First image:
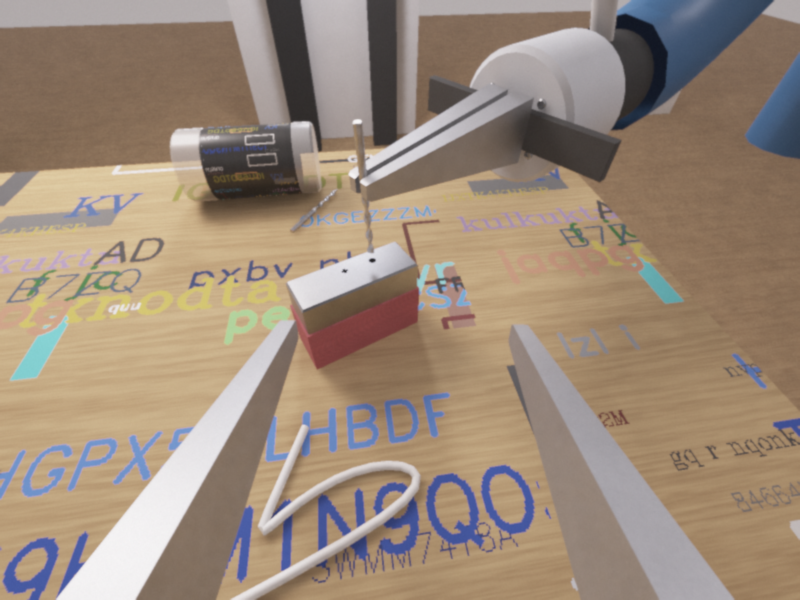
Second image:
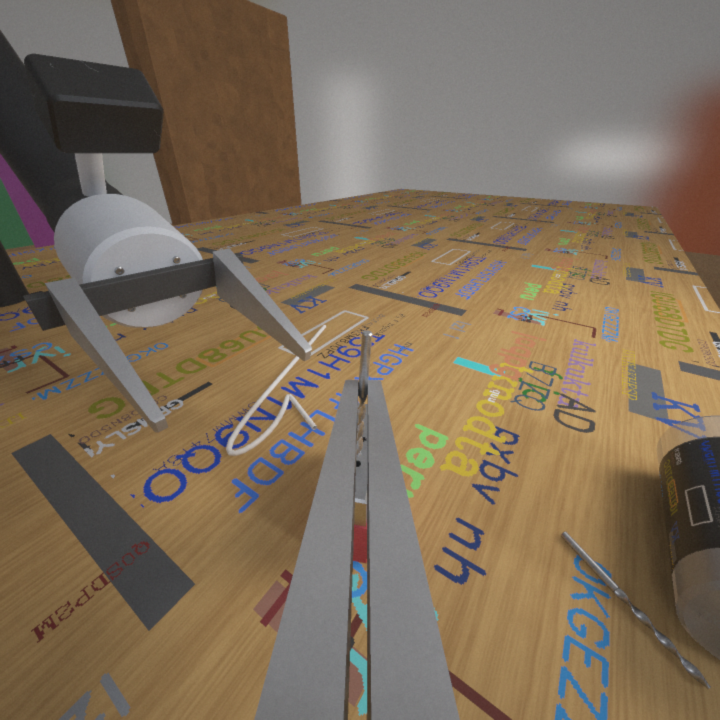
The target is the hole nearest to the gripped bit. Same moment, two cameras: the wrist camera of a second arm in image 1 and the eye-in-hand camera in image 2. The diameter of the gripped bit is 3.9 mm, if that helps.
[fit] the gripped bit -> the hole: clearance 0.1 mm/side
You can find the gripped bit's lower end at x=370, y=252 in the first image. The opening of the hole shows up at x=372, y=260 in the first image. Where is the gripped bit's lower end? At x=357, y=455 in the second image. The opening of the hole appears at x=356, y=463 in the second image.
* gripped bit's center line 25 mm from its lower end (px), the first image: x=366, y=211
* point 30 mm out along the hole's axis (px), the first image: x=369, y=213
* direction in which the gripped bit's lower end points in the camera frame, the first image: [0.03, 0.71, 0.71]
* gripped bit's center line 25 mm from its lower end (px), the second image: x=360, y=416
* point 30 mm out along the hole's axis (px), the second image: x=357, y=417
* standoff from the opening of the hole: 0.54 cm
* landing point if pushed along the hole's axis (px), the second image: x=357, y=463
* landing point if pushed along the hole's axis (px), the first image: x=371, y=260
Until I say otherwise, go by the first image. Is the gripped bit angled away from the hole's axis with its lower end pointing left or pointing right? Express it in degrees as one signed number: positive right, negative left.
1
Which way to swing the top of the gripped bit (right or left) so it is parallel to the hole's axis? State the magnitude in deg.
right, 1°
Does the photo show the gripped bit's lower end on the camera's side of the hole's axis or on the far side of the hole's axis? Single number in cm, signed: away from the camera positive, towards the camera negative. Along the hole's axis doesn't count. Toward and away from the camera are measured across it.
0.02
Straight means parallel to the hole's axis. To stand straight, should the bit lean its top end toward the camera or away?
toward
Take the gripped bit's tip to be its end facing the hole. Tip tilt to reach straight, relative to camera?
2° away from the camera.
